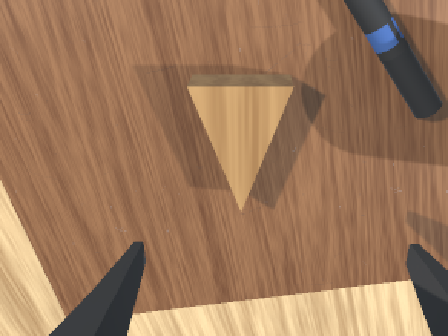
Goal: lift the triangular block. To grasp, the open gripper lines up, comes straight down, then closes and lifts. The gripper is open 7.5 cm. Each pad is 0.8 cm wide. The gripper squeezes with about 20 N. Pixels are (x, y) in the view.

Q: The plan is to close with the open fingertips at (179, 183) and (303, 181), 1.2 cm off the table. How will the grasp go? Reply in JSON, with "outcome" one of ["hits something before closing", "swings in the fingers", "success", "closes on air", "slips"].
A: {"outcome": "success"}
